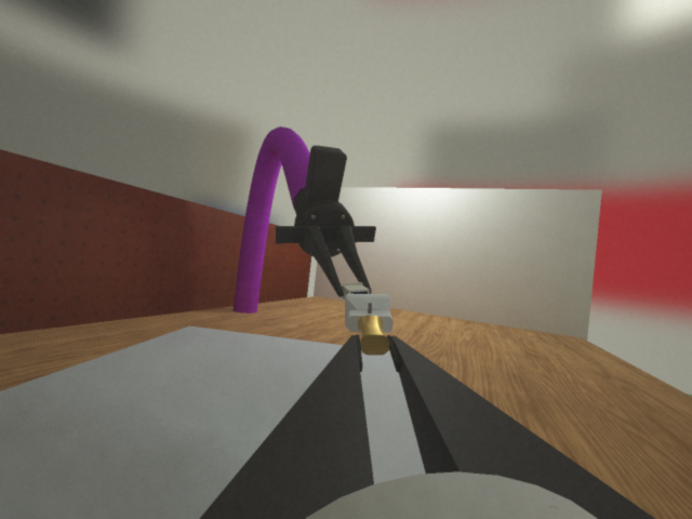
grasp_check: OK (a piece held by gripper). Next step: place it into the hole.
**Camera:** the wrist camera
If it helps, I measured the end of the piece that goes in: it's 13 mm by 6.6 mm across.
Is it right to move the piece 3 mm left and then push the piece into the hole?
Not yet. Tilt the piece's tail end 15° right and 2° toward the top of the picture, pivoting on its tip. Then make that move, and guide it straight in.

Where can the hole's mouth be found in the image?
(359, 296)

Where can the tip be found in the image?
(364, 297)

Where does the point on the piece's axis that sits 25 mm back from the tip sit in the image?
(366, 307)

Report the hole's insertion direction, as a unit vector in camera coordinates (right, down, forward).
[-0.27, -0.11, 0.96]

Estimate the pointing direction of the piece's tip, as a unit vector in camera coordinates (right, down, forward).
[0.00, -0.16, 0.99]

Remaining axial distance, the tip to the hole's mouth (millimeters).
5 mm

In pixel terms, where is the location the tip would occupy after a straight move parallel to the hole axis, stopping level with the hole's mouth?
(362, 296)
